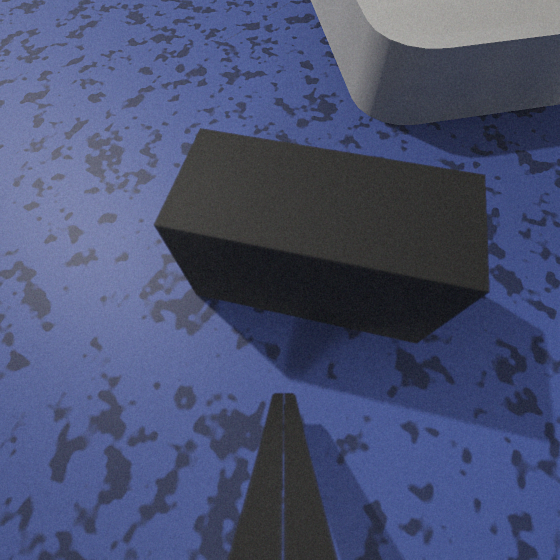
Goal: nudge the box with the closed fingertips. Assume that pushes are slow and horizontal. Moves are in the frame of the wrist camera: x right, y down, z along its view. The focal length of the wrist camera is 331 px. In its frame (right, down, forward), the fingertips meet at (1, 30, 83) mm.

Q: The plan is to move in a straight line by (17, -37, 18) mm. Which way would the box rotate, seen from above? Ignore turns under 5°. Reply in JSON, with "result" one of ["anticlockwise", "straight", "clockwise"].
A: {"result": "anticlockwise"}

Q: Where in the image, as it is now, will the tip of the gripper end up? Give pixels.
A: (337, 255)

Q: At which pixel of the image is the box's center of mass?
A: (317, 244)
